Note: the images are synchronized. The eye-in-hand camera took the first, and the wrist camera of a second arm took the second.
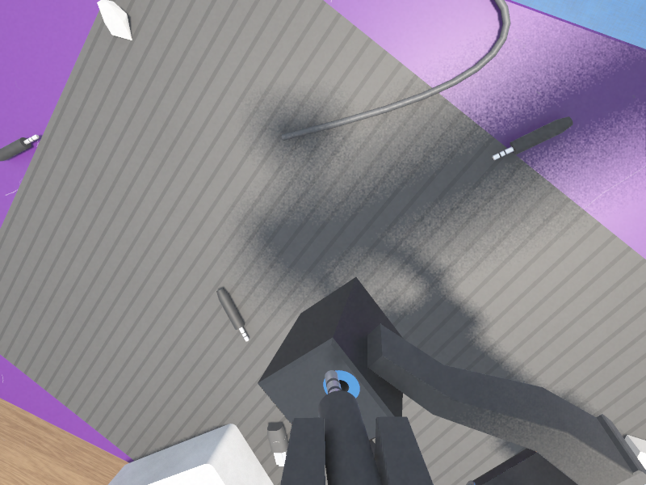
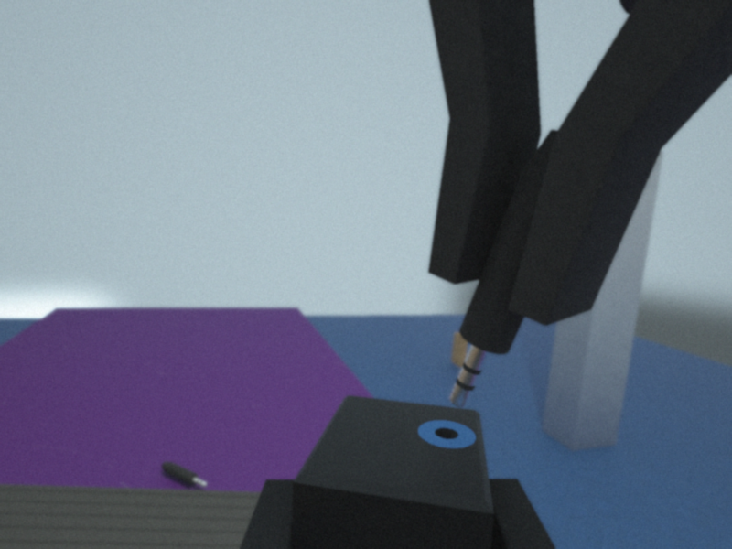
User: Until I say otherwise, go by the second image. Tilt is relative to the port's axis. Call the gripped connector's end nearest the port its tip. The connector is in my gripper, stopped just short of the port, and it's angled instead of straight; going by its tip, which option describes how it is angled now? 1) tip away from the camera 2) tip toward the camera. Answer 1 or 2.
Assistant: 1
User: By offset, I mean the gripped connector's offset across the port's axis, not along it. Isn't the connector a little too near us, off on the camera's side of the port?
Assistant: No
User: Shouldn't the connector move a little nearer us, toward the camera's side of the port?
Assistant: Yes
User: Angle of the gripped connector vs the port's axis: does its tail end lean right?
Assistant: Yes
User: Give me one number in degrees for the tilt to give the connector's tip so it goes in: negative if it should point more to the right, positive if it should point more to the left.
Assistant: -16°
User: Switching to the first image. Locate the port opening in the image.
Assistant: [341, 386]
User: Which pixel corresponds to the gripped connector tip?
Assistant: [331, 375]
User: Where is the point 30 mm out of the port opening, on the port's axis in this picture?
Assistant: [316, 477]
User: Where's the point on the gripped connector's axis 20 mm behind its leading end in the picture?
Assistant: [342, 426]
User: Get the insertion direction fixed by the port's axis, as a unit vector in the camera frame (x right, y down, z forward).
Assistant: [0.21, -0.26, 0.94]
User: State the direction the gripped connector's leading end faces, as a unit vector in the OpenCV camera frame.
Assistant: [-0.10, -0.22, 0.97]
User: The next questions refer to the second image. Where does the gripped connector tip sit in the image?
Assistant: [457, 403]
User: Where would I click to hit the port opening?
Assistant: [446, 433]
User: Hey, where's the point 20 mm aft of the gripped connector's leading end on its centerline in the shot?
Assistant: [496, 310]
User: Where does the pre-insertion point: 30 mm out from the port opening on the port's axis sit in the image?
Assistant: [457, 267]
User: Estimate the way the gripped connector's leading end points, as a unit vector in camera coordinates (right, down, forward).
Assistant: [-0.28, 0.91, 0.32]
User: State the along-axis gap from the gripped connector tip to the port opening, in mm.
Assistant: 3.5
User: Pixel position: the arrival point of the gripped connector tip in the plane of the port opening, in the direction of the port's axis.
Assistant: [456, 420]
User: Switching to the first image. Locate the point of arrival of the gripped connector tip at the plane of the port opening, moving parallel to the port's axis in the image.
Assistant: [333, 367]
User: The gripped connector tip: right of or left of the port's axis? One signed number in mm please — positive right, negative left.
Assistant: -3.5
